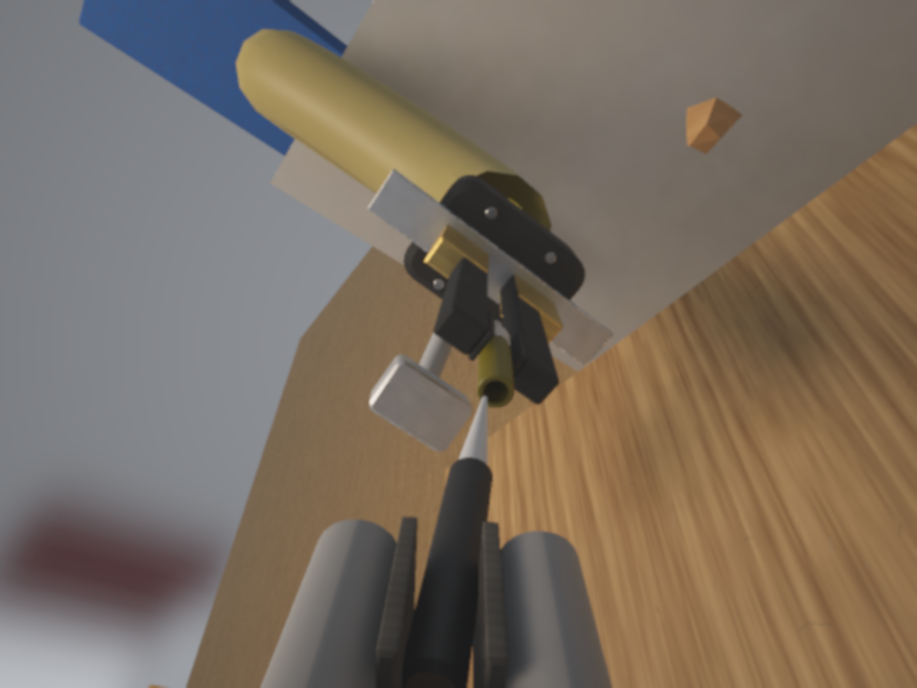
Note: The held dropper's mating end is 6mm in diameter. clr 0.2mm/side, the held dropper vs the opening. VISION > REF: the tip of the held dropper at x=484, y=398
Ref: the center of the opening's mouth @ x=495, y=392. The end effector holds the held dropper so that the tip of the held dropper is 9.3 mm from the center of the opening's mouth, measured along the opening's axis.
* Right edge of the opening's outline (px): x=508, y=392
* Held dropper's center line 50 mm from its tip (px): x=453, y=568
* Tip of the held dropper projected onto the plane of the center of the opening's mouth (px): x=485, y=381

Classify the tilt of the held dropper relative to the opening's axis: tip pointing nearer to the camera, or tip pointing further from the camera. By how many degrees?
Nearer, 2°

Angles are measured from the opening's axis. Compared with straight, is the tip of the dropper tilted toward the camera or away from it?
The tip is tilted 2° toward the camera.

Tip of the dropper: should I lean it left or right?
Left.

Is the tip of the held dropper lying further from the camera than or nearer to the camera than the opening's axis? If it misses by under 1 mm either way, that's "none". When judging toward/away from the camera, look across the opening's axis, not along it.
Nearer

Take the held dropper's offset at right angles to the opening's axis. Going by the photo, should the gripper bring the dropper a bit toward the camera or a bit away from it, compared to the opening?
A bit away from the camera, 2.9 mm.
